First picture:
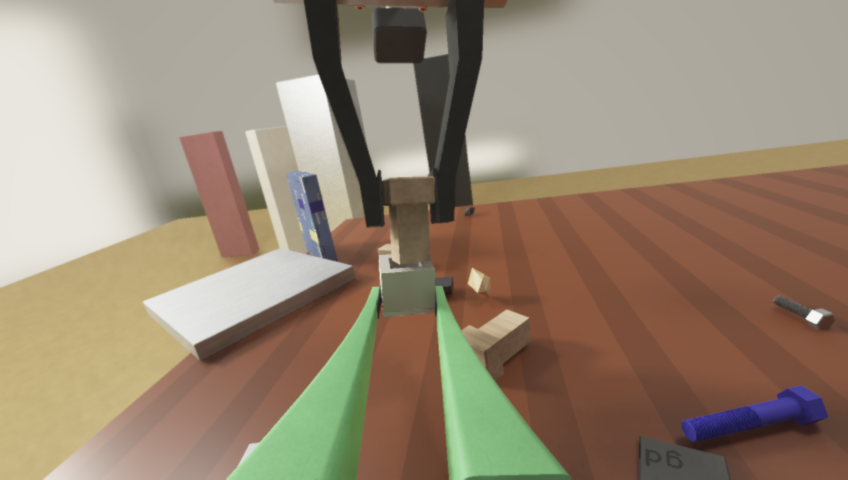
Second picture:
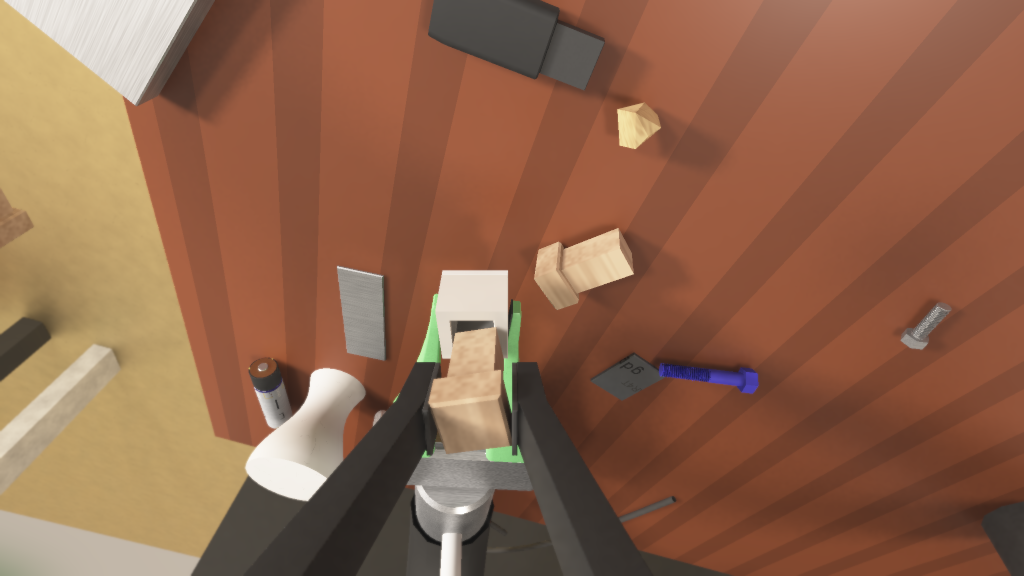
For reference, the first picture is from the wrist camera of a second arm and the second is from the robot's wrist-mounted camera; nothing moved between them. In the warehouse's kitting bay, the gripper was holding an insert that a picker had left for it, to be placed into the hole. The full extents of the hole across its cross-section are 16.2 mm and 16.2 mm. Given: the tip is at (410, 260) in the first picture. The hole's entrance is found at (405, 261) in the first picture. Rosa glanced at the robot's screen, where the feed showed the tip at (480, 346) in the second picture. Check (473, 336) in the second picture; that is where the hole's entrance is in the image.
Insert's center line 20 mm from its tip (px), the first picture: (408, 221)
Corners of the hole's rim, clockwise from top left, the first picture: (388, 257), (418, 255), (422, 266), (390, 268)
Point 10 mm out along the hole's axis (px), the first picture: (404, 243)
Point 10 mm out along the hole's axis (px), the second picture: (471, 355)
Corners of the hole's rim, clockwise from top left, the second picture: (450, 321), (493, 321), (494, 349), (454, 349)
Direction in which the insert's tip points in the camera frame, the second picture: [0.00, -0.50, 0.87]
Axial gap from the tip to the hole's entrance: 2.0 mm
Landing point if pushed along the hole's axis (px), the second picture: (480, 342)
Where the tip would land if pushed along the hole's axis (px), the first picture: (411, 264)
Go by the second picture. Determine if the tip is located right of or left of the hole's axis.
Right
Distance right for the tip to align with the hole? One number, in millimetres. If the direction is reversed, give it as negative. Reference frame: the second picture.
-3.0
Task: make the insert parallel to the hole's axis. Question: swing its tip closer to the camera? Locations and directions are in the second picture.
Yes
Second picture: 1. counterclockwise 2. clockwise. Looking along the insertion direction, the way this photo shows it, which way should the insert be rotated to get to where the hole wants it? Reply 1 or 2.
2
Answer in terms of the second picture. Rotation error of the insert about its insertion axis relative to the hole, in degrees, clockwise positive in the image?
-10
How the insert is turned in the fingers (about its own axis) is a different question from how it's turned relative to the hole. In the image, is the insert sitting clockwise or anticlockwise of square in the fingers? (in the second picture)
anticlockwise
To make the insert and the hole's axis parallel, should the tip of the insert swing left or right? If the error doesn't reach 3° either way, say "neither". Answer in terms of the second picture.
neither
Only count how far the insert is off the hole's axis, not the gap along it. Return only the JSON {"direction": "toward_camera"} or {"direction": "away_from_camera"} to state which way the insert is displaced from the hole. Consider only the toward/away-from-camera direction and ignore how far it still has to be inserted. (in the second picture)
{"direction": "away_from_camera"}
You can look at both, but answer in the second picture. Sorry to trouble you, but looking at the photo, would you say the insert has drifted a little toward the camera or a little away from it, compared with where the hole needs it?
away
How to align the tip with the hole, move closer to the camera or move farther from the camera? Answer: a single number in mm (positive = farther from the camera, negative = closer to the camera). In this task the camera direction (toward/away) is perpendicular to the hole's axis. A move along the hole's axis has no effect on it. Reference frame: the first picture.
+3.7
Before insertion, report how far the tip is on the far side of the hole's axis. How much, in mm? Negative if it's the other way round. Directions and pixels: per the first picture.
-3.7
